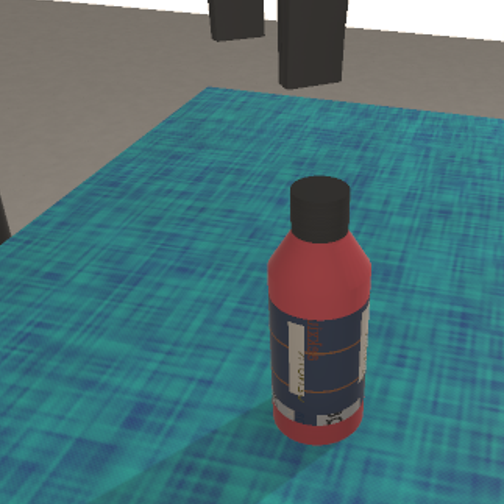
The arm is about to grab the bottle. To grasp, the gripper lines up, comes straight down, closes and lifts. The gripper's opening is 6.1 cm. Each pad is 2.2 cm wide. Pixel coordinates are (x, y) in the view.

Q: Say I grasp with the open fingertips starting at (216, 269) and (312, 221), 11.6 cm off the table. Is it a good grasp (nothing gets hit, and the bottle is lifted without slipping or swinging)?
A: No
